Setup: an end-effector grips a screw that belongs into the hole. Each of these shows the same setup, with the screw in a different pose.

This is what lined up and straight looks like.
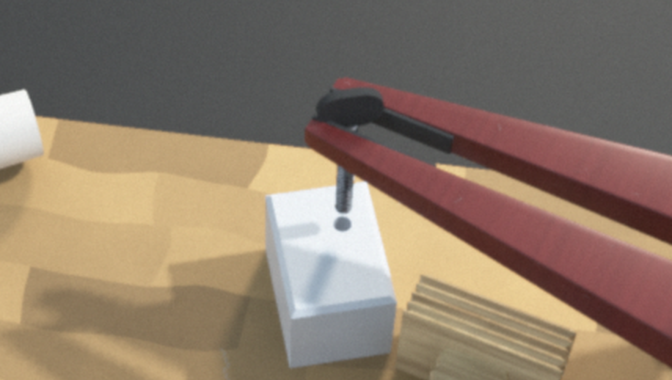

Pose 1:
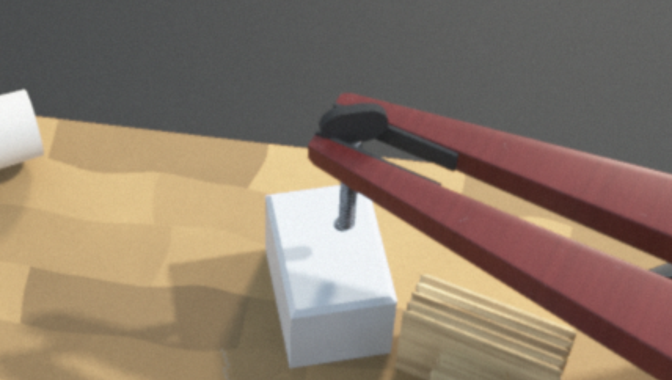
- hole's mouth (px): [342, 224]
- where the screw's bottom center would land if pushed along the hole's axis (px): [345, 245]
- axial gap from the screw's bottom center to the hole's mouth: 8 mm

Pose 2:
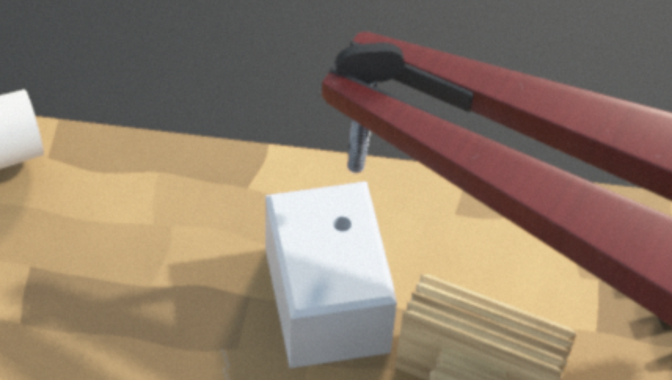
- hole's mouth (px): [342, 224]
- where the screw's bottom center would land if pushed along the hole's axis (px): [352, 208]
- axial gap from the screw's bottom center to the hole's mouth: 15 mm

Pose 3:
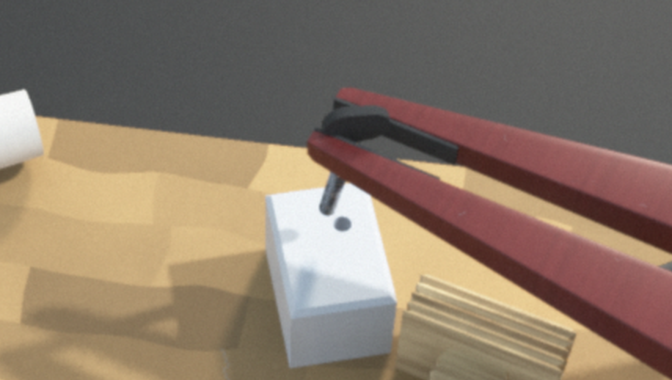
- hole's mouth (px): [342, 224]
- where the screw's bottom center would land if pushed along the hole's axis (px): [325, 228]
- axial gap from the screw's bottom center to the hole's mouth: 7 mm

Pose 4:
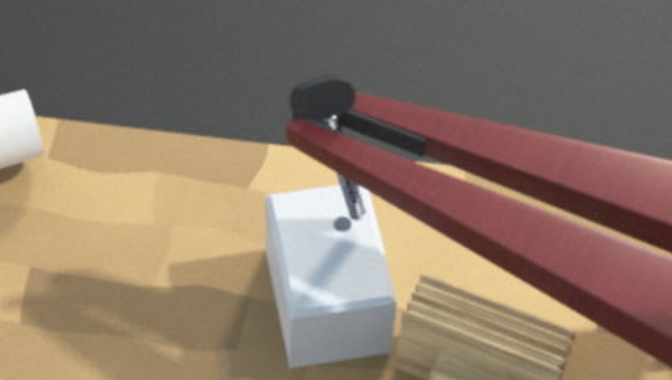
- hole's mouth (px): [342, 224]
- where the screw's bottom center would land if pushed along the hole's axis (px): [357, 222]
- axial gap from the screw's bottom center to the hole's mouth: 3 mm

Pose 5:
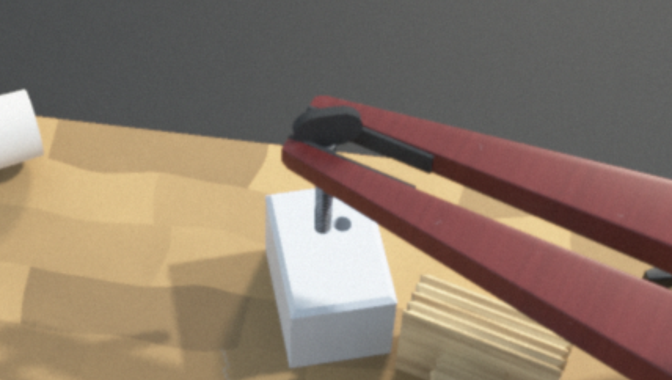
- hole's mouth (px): [342, 224]
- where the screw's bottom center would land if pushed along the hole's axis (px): [321, 255]
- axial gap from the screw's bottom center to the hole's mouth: 10 mm

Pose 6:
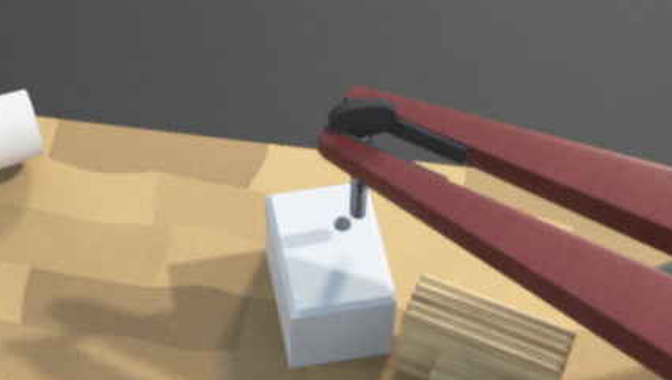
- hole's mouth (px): [342, 224]
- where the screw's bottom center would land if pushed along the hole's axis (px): [356, 230]
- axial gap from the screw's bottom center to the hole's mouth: 7 mm

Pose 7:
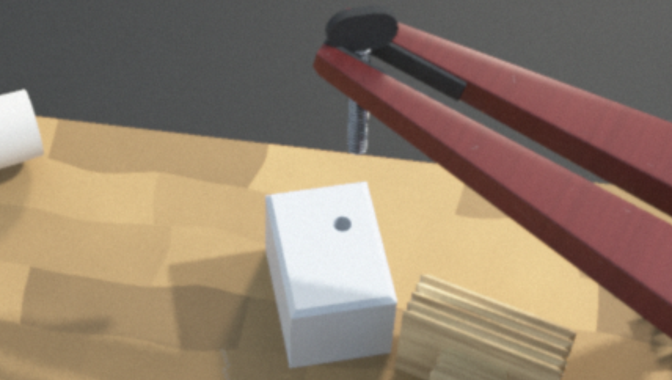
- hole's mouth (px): [342, 224]
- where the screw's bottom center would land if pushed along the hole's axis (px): [350, 227]
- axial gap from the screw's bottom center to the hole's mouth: 28 mm
